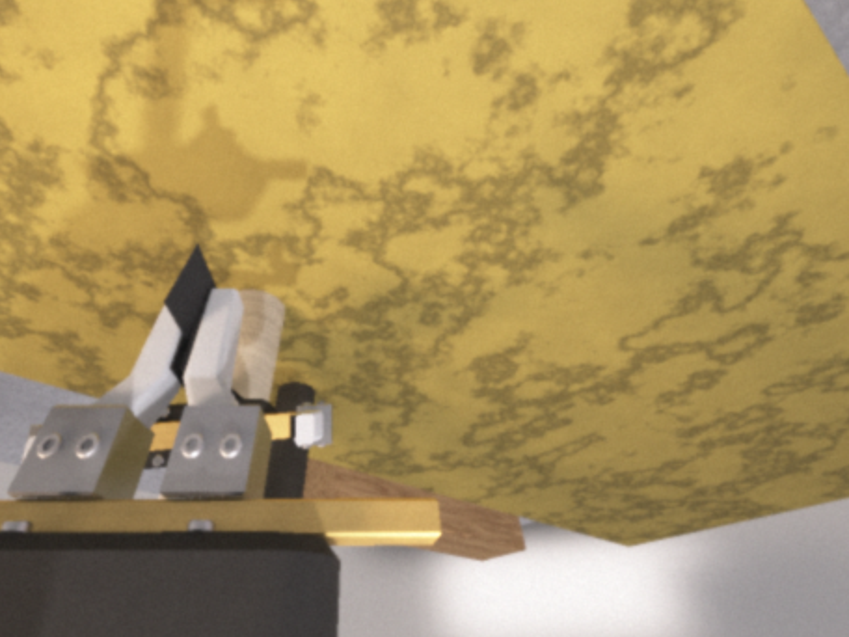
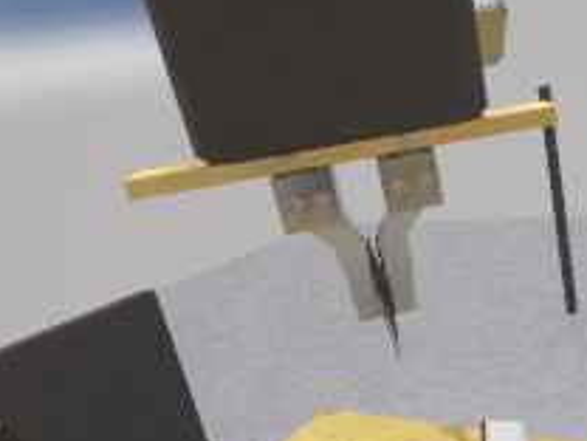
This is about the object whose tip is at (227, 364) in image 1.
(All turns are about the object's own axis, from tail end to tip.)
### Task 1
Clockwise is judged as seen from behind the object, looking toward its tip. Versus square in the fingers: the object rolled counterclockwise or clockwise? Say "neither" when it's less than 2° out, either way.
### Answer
Clockwise

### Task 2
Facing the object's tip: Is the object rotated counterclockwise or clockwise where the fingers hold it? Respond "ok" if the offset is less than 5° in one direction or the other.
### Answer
Counterclockwise
